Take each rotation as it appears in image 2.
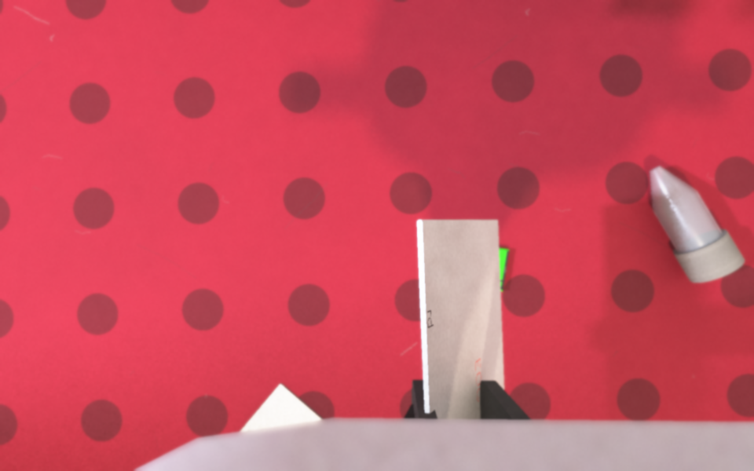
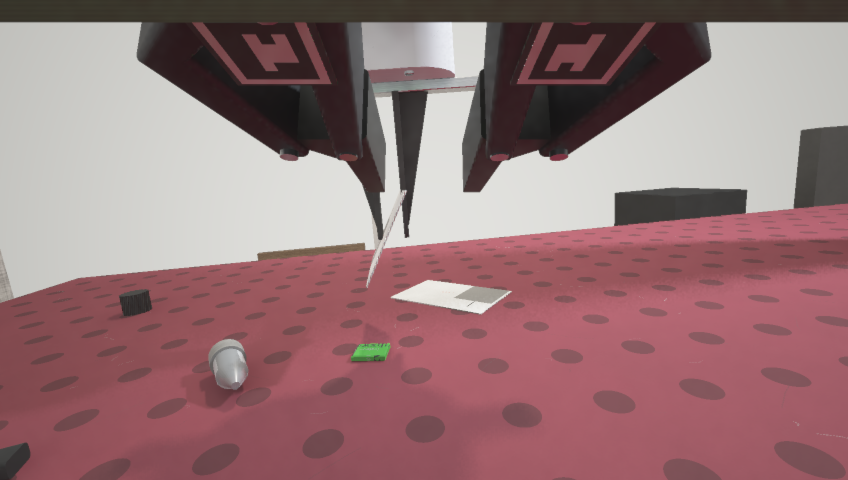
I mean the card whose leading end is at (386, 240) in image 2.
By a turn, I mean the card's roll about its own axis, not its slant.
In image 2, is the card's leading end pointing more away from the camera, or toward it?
toward
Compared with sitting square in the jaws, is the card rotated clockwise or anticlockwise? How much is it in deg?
clockwise, 27°
